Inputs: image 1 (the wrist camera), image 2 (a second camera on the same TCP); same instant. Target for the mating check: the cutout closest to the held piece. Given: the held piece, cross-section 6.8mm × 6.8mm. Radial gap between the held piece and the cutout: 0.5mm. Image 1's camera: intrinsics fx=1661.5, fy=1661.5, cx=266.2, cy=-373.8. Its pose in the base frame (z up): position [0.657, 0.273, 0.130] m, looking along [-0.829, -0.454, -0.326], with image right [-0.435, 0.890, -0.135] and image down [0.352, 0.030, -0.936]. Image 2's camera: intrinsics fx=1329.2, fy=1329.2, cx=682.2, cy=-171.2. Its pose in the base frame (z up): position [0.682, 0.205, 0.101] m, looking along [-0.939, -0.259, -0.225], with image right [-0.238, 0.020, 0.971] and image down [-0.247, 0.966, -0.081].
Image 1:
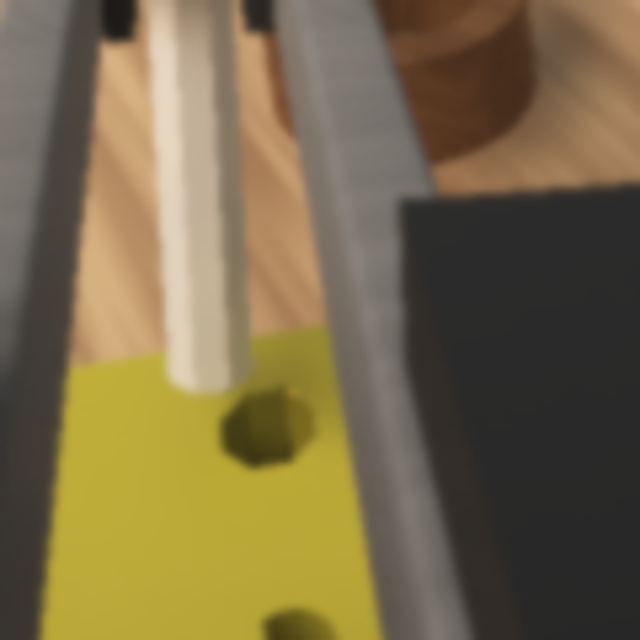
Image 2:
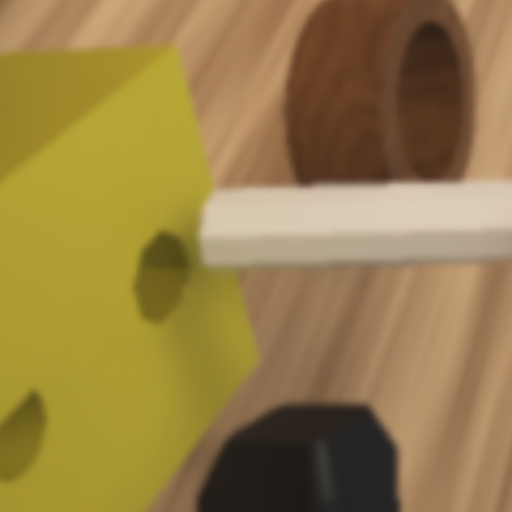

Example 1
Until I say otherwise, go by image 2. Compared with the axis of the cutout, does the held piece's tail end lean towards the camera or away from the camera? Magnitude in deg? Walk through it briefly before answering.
If it were straight, the held piece would be seen about 57° from end-on
It's seen about 70° from end-on
Its tail end leans 70 - 57 = 13° away from the camera, so its tip points towards the camera
So: away, 13 degrees
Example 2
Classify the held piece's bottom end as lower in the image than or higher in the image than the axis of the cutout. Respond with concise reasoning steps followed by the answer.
Tip at (212, 230), cutout at (162, 277)
Gap along the axis ≈ 5.2 mm
Pushed straight in, it lands at (162, 230)
Its miss has a component of 47.0 px up in the image
Scale that way ≈ 11.22 px/mm
Offset = 47.0 / 11.22 = 4.2 mm
So: higher
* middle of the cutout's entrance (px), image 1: (267, 427)
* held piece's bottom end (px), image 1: (211, 370)
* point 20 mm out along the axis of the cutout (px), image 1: (233, 230)
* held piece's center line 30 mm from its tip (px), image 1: (192, 24)
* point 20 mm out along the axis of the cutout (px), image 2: (357, 276)
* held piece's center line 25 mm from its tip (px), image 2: (478, 222)
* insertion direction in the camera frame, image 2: [-0.97, 0.08, 0.22]
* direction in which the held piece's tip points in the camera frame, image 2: [-1.00, 0.03, 0.02]
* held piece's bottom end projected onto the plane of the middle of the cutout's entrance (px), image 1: (220, 419)
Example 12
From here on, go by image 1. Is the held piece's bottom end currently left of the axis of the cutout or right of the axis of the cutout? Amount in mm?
left, 3.8 mm
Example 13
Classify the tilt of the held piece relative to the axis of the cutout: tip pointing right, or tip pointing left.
left
